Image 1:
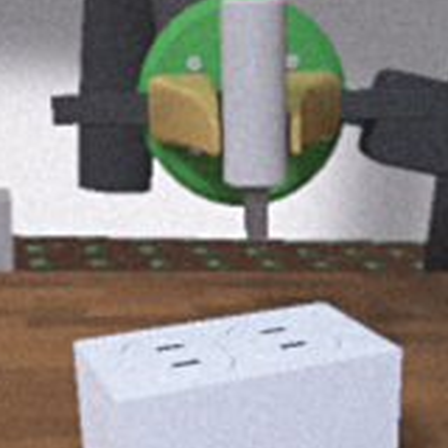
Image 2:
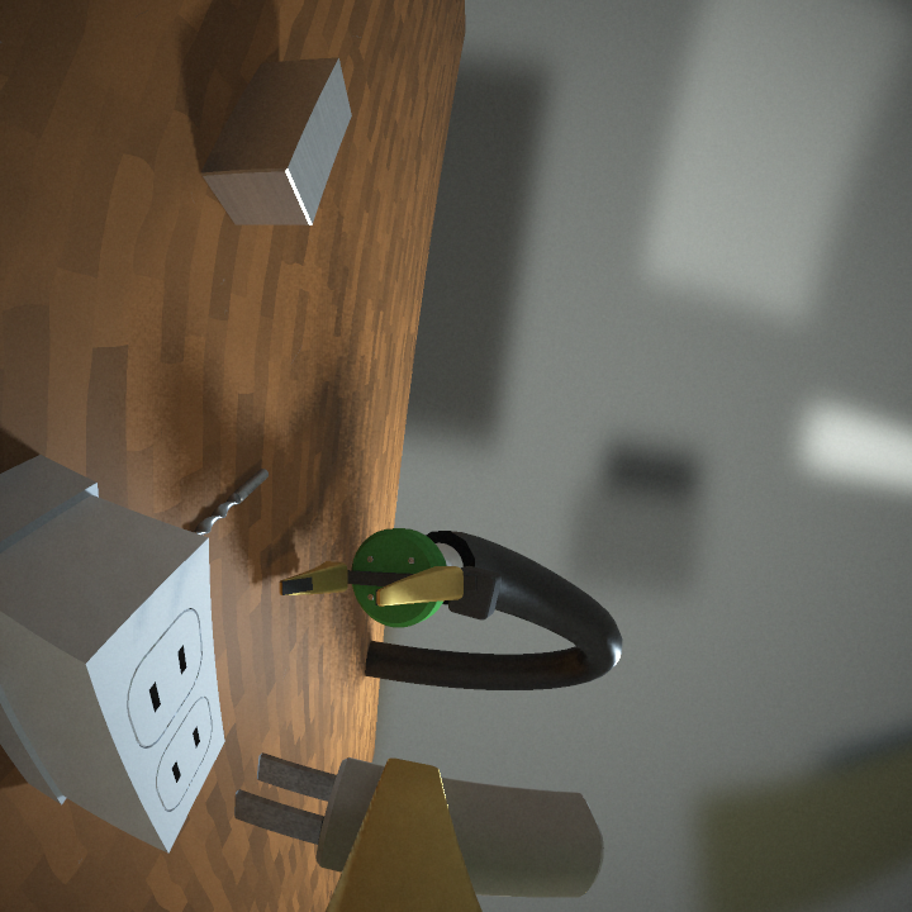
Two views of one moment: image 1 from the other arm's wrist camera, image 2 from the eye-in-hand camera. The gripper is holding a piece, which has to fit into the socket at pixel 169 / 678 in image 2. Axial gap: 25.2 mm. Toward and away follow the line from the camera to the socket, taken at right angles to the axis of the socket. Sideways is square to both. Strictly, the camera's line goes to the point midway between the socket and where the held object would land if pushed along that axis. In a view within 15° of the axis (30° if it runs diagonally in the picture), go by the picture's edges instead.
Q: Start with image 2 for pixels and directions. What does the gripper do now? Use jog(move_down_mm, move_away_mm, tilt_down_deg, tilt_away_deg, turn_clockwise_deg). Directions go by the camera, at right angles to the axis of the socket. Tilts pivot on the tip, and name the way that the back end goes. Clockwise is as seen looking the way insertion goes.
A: jog(-14.7, 8.6, 0, 0, -21)
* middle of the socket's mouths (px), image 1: (283, 337)
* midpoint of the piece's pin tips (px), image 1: (256, 235)
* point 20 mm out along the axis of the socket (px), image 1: (282, 267)
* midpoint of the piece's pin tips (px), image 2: (247, 783)
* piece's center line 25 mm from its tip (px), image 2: (382, 821)
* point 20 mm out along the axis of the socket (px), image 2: (252, 710)
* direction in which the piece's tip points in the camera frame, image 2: [-0.97, -0.23, -0.02]
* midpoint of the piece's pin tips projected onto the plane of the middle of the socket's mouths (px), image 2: (130, 733)
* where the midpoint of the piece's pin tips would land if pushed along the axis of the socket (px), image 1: (257, 319)
